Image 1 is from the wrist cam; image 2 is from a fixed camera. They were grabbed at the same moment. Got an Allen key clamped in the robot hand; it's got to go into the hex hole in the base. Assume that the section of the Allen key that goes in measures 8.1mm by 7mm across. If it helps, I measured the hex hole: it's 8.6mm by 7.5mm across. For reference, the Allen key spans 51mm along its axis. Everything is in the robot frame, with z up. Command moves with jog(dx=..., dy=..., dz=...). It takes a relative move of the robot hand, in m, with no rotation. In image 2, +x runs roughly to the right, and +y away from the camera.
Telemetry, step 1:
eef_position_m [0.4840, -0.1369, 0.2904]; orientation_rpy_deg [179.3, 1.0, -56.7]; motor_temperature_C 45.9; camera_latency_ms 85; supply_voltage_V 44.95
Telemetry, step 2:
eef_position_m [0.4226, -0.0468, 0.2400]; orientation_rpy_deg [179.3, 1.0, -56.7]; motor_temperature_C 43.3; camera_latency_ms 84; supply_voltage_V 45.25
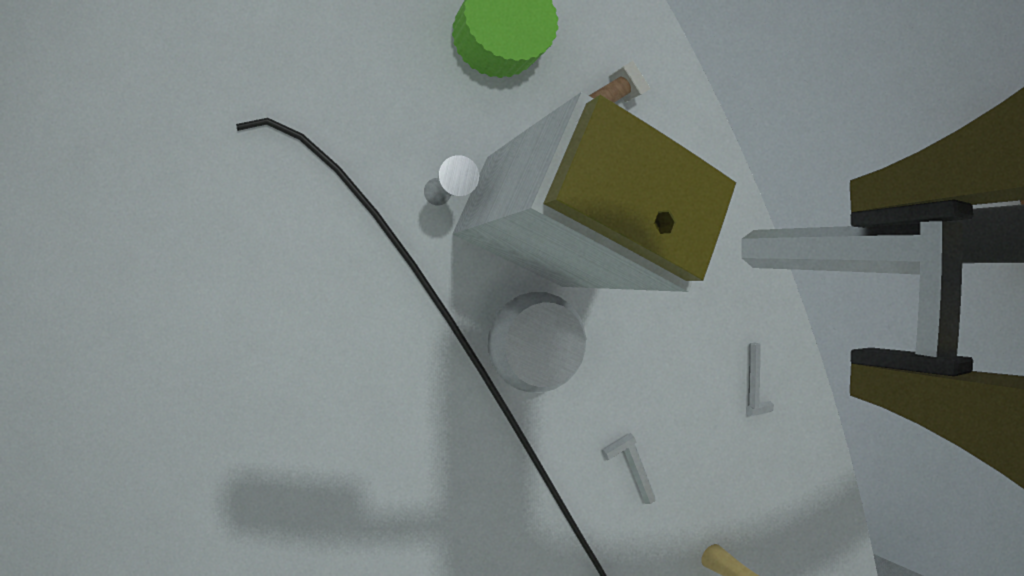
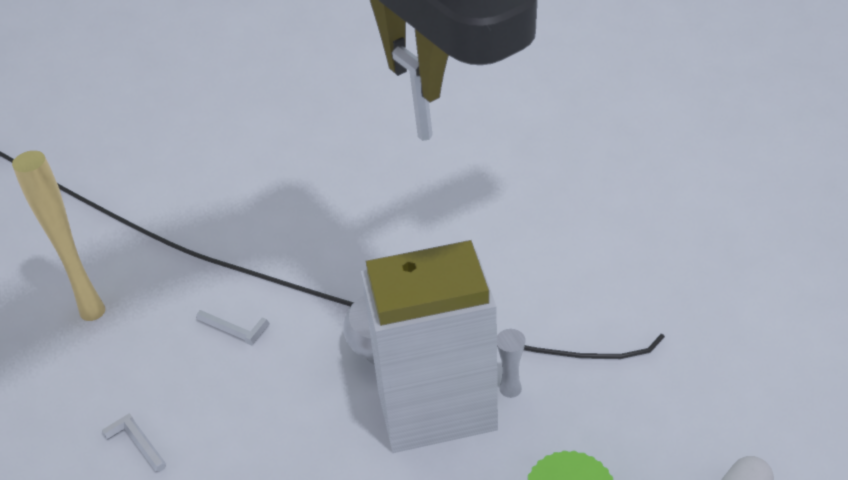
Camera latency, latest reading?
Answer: 84 ms
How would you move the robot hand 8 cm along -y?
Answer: jog(dx=0.0000, dy=-0.0800, dz=0.0000)
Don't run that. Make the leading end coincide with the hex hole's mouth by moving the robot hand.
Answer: jog(dx=-0.0146, dy=-0.0250, dz=-0.0746)
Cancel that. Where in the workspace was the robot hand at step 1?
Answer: [0.4840, -0.1369, 0.2904]
